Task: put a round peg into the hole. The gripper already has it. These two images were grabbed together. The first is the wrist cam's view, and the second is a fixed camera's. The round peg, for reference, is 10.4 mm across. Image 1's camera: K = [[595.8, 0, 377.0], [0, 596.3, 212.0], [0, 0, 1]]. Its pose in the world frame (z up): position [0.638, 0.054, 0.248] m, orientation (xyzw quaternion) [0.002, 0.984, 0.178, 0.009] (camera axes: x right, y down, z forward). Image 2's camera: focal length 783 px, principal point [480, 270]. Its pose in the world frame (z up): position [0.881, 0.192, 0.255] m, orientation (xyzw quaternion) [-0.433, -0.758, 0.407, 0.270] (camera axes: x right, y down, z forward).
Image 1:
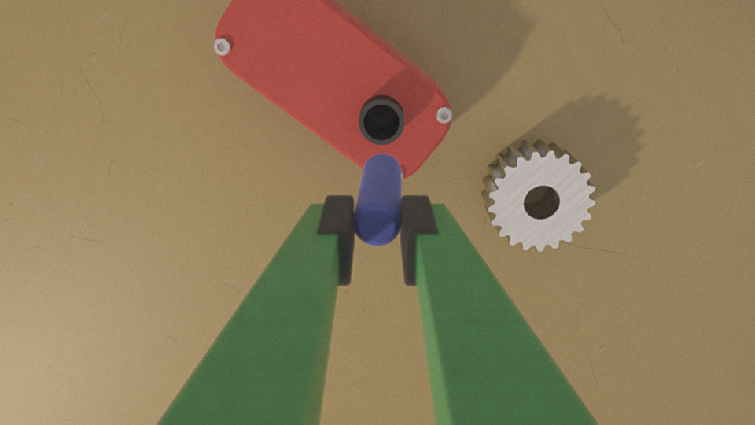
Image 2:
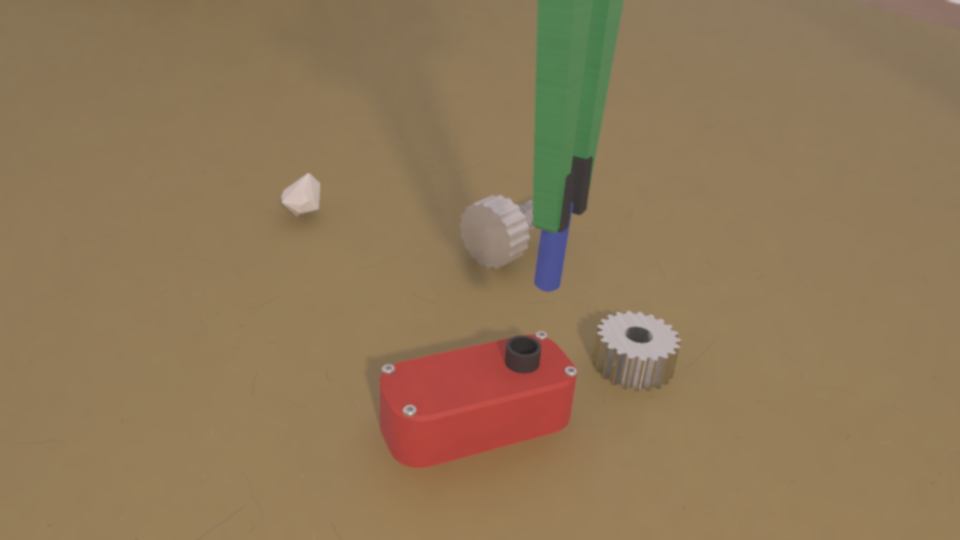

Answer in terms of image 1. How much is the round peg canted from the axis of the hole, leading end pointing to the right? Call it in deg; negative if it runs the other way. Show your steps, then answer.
Leading end at [382, 170]
30 mm back along its center line: [378, 212]
If it were straight, that would be at [381, 208]
The difference has a component of 3.1 px to the left
At about 4.43 px/mm, that's 3.1 / 4.43 = 0.7 mm
Its tail end leans asin(0.7 / 30) = 1° that way, so its leading end points to the right
=> +1

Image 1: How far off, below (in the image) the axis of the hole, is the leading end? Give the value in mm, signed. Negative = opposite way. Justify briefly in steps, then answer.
Leading end at [382, 170], hole at [381, 122]
Gap along the axis ≈ 31.6 mm
Pushed straight in, it lands at [383, 142]
Its miss has a component of 20.2 px toward the bottom of the picture
Scale that way ≈ 3.07 px/mm
Offset = 20.2 / 3.07 = 6.6 mm
=> +6.6

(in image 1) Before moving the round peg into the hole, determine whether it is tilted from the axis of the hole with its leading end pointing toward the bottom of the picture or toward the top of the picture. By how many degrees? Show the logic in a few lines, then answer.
Leading end at [382, 170]
30 mm back along its center line: [378, 212]
If it were straight, that would be at [381, 208]
The difference has a component of 3.7 px toward the bottom of the picture
At about 4.16 px/mm, that's 3.7 / 4.16 = 0.9 mm
Its tail end leans asin(0.9 / 30) = 2° that way, so its leading end points toward the top of the picture
=> 2° up
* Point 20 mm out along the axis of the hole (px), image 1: [380, 137]
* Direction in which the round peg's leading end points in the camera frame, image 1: [0.04, -0.38, 0.93]
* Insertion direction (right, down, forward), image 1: [0.02, -0.35, 0.94]
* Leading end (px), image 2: [546, 286]
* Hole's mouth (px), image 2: [523, 346]
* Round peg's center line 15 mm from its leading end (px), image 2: [551, 253]
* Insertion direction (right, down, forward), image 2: [-0.06, 0.85, 0.52]
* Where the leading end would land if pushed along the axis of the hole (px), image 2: [538, 350]

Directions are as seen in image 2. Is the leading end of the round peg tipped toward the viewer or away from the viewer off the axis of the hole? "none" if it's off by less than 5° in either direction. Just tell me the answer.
none
